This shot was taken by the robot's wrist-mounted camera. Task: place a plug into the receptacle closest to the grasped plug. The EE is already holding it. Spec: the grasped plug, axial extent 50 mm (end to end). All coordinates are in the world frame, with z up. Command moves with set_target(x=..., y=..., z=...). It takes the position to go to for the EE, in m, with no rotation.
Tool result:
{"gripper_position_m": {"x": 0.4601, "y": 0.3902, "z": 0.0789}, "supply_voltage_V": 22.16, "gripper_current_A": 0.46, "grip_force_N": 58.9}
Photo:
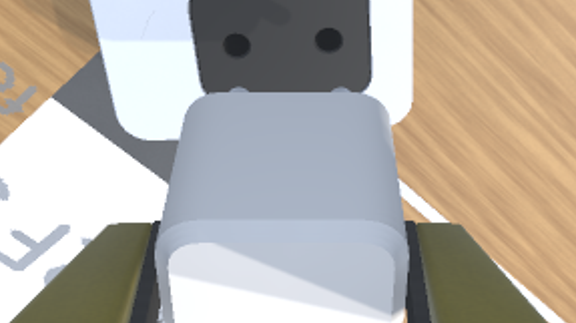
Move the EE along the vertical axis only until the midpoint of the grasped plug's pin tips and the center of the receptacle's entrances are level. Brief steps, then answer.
Now at {"x": 0.4601, "y": 0.3902, "z": 0.0789}
Move by {"x": 0.0000, "y": 0.0000, "z": -0.0177}
x: 0.4601 + 0.0000 = 0.4601
y: 0.3902 + 0.0000 = 0.3902
z: 0.0789 - 0.0177 = 0.0612
=> set_target(x=0.4601, y=0.3902, z=0.0612)
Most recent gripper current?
0.46 A
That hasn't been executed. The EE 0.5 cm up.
set_target(x=0.4601, y=0.3902, z=0.0839)
